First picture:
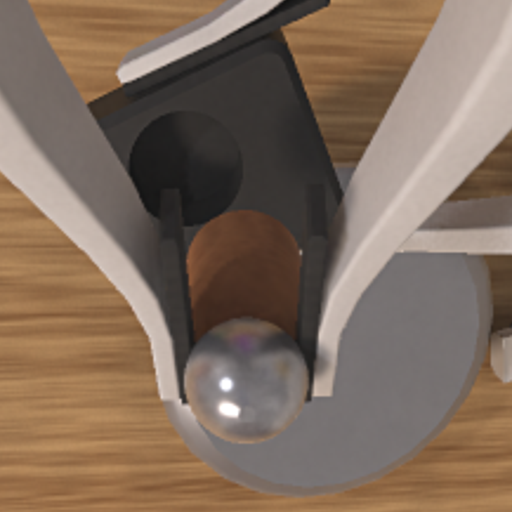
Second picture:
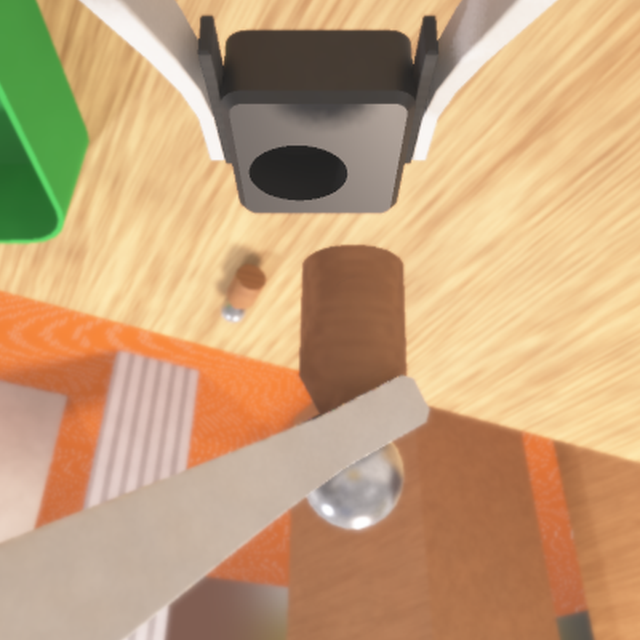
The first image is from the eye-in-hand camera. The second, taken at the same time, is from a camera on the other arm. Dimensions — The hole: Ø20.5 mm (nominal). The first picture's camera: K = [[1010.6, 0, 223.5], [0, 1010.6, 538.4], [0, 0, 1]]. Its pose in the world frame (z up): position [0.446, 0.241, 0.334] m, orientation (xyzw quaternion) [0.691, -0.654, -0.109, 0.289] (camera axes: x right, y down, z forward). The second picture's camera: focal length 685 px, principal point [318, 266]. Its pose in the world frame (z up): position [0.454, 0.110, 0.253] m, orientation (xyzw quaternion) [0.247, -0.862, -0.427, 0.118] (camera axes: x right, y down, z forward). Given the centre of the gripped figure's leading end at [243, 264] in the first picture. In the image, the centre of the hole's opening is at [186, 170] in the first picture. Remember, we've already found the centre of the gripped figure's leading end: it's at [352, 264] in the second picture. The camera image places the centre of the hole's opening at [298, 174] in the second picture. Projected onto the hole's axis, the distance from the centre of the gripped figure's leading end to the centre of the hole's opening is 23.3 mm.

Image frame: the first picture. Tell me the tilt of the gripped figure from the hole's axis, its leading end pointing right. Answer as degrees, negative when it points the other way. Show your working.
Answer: Leading end at [243, 264]
30 mm back along its center line: [245, 353]
If it were straight, that would be at [257, 352]
The difference has a component of 12.3 px left
At about 7.02 px/mm, that's 12.3 / 7.02 = 1.8 mm
Its tail end leans asin(1.8 / 30) = 3° that way, so its leading end points right
So: +3

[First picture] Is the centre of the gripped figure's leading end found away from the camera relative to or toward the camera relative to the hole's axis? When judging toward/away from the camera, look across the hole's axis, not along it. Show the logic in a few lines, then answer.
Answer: The first picture: leading end at [243, 264], hole at [186, 170]
The second picture: leading end at [352, 264], hole at [298, 174]
Let g be the gap along the axis, d the offset away from the first picture's camera, and s the offset to the right in the first picture
s ≈ 8.0 mm
In the first picture it looks 15.2 mm out along the axis: 0.32 g + 0.94 d - 0.06 s = 15.2
In the second picture it looks 16.4 mm out along the axis: 0.83 g + 0.15 d - 0.53 s = 16.4
Solving: g = 23.3 mm, d = 8.8 mm
So: away

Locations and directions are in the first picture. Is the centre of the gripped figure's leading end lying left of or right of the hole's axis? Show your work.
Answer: Leading end at [243, 264], hole at [186, 170]
Gap along the axis ≈ 23.3 mm
Pushed straight in, it lands at [235, 211]
Its miss has a component of 44.3 px right
Scale that way ≈ 5.53 px/mm
Offset = 44.3 / 5.53 = 8.0 mm
So: right
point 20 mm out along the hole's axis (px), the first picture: [188, 212]
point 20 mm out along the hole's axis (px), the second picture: [297, 260]
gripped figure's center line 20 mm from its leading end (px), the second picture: [352, 369]
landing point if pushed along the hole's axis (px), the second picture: [350, 160]

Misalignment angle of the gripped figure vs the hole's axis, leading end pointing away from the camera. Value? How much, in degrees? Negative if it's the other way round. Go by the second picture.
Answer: -3
